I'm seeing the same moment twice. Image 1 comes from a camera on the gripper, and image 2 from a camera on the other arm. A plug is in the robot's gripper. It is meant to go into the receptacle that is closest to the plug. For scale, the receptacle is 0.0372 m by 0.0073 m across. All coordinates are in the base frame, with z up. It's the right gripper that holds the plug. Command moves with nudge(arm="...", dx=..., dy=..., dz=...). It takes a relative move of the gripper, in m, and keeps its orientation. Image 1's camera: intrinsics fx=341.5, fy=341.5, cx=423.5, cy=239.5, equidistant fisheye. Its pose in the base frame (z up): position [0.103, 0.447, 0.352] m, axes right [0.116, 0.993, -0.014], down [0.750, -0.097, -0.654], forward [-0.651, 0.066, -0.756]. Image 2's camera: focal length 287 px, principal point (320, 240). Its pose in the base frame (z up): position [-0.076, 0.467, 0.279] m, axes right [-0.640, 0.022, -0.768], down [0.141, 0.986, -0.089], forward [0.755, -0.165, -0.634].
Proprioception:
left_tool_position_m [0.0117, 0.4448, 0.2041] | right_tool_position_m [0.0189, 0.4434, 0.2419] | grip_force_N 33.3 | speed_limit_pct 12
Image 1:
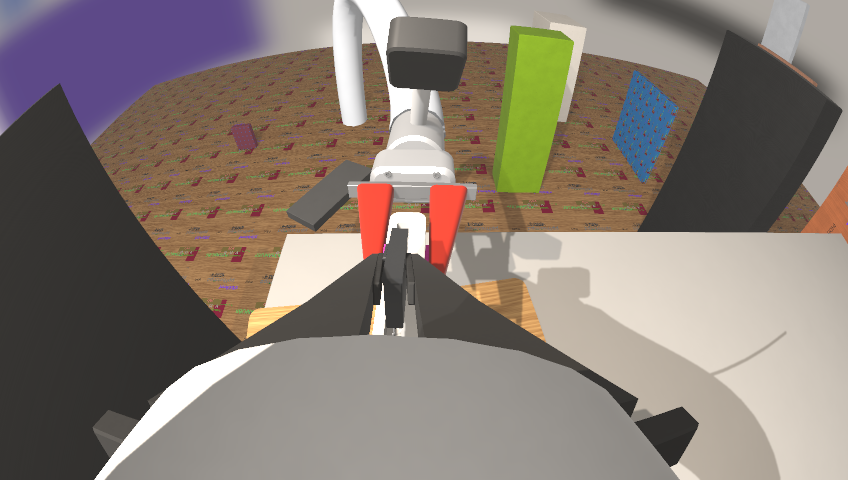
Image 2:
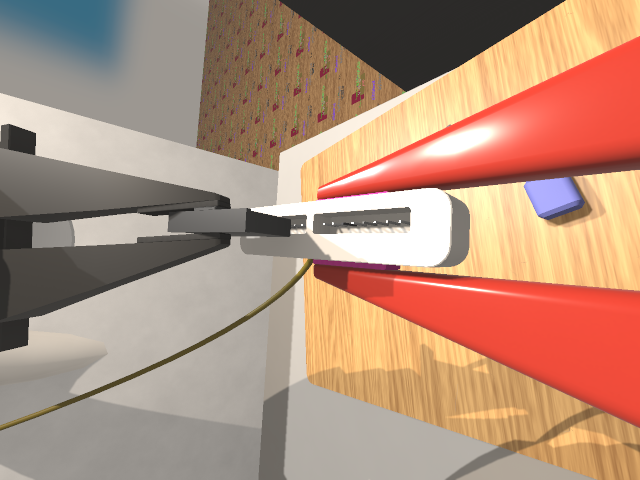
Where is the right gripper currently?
[0.0189, 0.4434, 0.2419]
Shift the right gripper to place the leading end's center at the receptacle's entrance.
nudge(arm="right", dx=-0.0023, dy=-0.0018, dz=-0.0082)
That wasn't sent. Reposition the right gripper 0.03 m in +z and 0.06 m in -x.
nudge(arm="right", dx=-0.0600, dy=0.0000, dz=0.0300)
